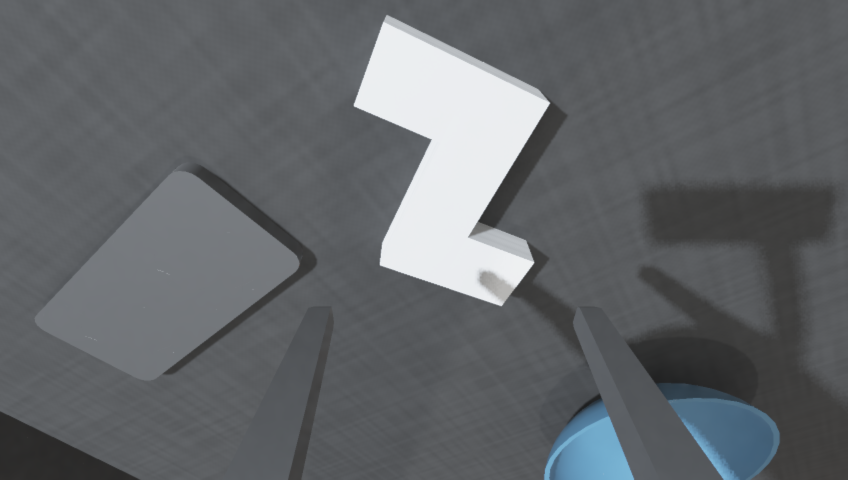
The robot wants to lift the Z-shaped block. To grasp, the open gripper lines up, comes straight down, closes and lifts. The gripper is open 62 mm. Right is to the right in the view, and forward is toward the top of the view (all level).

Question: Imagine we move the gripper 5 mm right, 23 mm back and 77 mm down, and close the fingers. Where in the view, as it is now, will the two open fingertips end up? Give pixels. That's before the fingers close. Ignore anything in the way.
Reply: (378, 225) and (521, 226)

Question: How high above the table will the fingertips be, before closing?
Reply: 8 mm

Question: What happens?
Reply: It's held firmly, and lifts cleanly.
